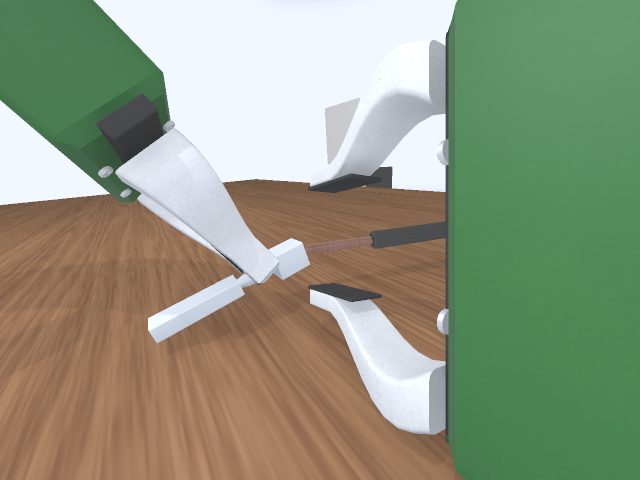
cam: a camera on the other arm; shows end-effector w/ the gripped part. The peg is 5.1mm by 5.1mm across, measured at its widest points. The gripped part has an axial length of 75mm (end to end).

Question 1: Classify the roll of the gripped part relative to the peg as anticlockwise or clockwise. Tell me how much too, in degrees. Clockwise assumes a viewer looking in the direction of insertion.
Anticlockwise, 1°

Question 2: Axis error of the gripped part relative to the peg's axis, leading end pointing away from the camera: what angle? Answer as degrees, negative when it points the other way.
11

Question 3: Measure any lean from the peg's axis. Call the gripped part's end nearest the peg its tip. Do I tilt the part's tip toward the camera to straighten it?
Yes.

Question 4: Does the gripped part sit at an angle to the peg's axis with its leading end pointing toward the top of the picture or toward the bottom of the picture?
Up

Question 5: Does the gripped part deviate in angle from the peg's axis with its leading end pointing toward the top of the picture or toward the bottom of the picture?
Up

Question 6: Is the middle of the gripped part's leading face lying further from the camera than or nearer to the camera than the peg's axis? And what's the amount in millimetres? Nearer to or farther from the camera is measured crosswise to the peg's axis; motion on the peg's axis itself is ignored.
Unclear from this view: probably between 19.0 mm nearer and 5.0 mm nearer. A closer look or another angle would help.

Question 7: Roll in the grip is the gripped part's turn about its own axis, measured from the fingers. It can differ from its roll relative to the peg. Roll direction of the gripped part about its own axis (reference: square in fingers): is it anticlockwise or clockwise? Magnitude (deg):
Clockwise, 16°

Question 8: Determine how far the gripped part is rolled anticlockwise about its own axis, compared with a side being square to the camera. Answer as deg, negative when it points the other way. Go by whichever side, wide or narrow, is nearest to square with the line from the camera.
-23

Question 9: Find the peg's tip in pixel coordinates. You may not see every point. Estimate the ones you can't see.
(305, 249)

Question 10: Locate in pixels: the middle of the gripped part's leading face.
(300, 251)

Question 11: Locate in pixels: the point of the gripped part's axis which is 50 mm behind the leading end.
(209, 299)

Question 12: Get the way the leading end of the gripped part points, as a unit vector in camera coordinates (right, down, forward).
[0.81, -0.43, 0.41]

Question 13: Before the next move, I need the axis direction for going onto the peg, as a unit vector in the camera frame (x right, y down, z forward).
[0.96, -0.13, 0.23]

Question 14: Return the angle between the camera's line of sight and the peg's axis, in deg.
80°

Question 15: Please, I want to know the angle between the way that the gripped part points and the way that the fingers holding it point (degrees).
70°

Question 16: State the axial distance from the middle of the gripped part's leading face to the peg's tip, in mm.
4.4 mm

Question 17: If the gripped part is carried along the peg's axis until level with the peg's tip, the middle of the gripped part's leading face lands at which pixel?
(308, 249)

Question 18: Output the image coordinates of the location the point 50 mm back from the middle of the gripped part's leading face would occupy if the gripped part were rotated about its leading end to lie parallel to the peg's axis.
(200, 265)

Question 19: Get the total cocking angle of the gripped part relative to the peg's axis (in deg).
22°
